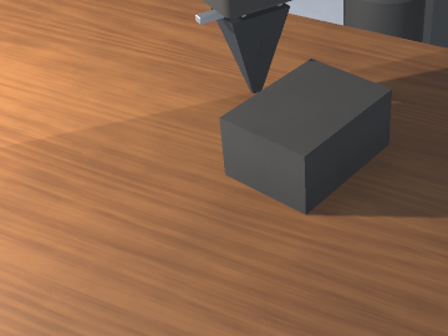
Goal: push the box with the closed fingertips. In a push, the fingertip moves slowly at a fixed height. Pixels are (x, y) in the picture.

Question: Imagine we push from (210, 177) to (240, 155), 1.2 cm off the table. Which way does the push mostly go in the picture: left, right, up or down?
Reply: right

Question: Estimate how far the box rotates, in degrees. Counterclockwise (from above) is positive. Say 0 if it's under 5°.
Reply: -16
